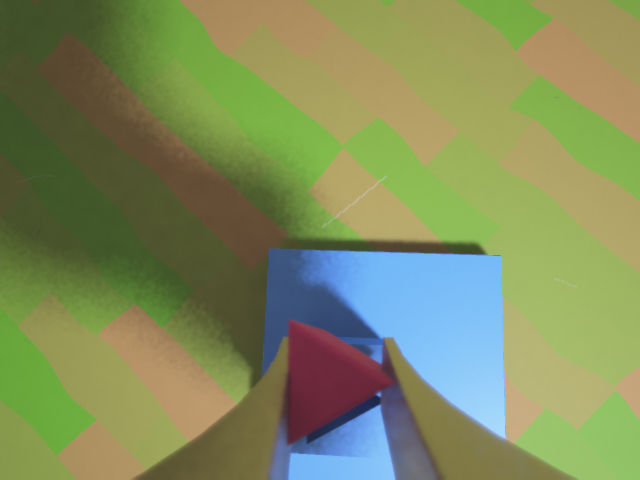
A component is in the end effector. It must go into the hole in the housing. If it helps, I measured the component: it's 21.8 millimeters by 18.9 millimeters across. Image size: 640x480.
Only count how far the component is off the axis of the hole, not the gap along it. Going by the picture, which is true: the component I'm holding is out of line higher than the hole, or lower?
higher
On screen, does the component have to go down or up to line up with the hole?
Down
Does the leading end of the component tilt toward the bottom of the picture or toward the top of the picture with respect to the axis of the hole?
Down
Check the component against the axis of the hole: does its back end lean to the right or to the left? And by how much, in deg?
Left, 5 deg
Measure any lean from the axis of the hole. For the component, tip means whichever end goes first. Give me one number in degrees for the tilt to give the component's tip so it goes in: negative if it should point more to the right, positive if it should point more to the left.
+5°
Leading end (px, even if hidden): (346, 368)
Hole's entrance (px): (334, 398)
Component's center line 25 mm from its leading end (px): (338, 373)
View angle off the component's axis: 5 deg
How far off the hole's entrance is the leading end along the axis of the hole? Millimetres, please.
Unclear when looking along the axis: roughly 0 to 8 mm. A side view would settle it.
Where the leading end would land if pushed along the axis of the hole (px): (346, 366)
